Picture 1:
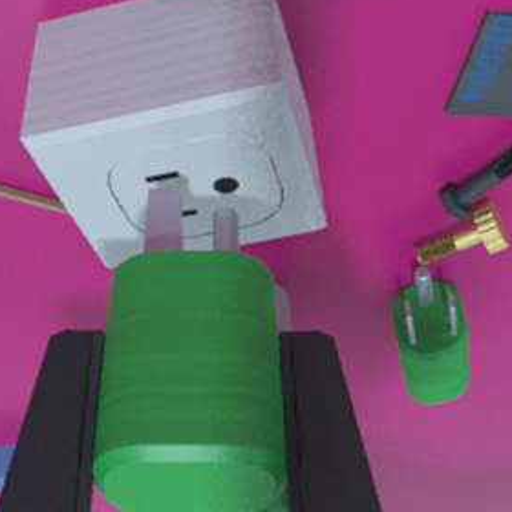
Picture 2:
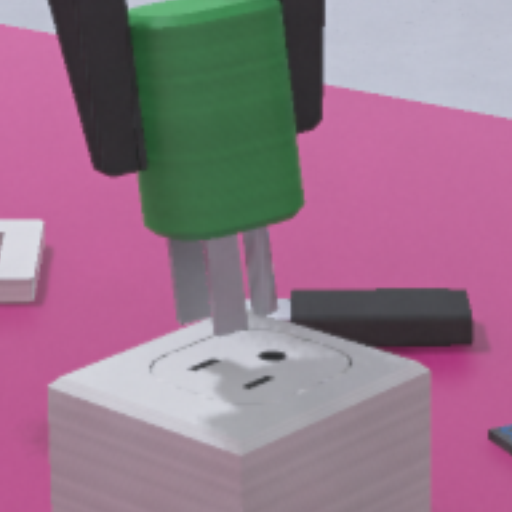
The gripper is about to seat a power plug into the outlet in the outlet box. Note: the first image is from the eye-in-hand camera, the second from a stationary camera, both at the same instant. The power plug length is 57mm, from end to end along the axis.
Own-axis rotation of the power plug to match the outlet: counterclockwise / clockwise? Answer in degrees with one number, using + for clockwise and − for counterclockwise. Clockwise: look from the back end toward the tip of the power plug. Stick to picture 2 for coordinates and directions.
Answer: -16
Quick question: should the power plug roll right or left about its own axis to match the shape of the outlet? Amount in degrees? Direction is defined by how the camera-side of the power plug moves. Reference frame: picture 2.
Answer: Right, 16 deg
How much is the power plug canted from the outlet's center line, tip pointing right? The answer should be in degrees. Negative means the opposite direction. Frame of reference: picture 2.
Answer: +6
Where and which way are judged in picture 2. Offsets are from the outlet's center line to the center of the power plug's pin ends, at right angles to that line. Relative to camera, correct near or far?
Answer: Near
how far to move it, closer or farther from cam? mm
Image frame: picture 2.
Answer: closer, 2.0 mm
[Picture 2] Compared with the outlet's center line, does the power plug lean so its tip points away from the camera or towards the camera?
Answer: Towards
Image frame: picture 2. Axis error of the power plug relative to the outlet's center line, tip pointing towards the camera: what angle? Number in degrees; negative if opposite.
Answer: +6
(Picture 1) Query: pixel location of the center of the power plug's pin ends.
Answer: [194, 214]
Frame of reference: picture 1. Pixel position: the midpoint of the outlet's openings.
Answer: [197, 191]
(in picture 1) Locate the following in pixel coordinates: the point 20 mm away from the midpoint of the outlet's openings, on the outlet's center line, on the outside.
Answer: [200, 277]
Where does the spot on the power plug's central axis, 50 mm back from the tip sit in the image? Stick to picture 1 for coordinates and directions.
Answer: [190, 449]
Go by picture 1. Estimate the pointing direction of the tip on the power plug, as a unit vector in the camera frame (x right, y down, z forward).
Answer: [0.00, -0.59, 0.81]
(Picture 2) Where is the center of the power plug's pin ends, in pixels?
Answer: [237, 320]
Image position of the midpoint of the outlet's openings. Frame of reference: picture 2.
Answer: [250, 365]
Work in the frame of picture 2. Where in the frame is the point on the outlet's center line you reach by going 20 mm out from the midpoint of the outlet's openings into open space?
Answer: [248, 257]
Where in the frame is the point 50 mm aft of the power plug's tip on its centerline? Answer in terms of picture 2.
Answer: [202, 42]
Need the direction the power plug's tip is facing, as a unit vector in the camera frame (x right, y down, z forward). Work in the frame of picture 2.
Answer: [0.13, 0.99, 0.11]
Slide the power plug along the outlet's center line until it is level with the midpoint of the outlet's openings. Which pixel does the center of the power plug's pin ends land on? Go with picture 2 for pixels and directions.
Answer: [238, 361]
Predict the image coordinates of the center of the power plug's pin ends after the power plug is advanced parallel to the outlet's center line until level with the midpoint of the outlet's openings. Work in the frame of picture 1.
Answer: [193, 182]
